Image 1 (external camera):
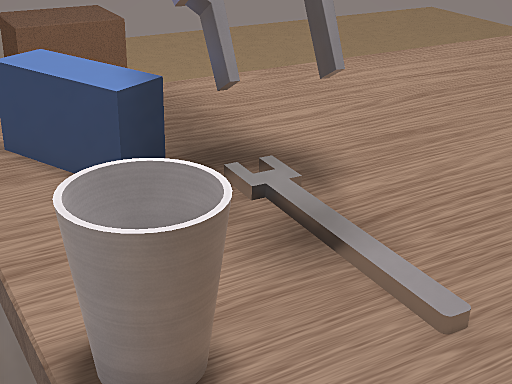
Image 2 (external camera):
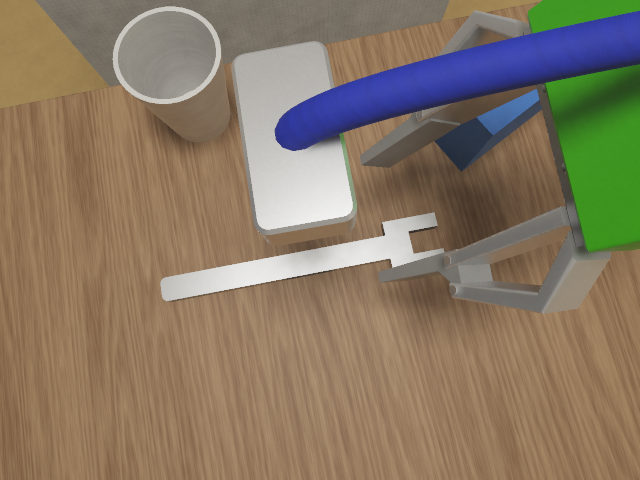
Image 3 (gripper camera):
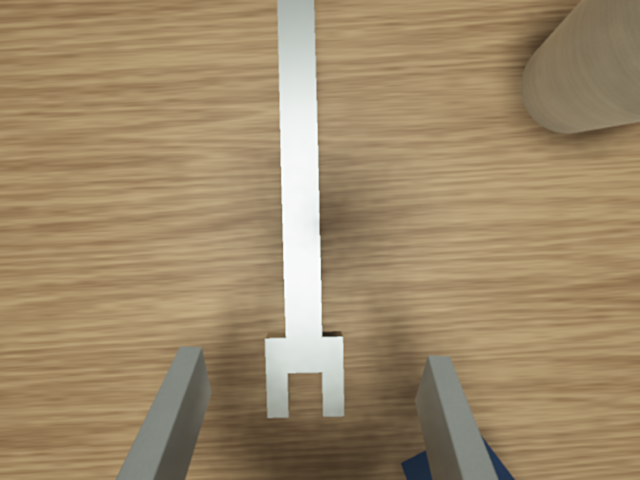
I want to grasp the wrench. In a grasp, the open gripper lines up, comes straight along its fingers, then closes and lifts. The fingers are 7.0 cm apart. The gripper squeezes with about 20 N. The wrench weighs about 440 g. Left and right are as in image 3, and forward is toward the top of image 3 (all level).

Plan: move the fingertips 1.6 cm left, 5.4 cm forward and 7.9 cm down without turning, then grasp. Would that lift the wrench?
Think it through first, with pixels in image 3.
Open fingertips: [220, 212] and [351, 217]
Their height above the table: 1.2 cm
Way in: clear.
The fingers overlap it by 0.6 cm from their tips.
Width at the pads: 1.9 cm
Once gripped, the pads press on it head-on.
Weight: about 440 g
Center of mass: [301, 227]
The pads can hold that.
Answer: Yes.
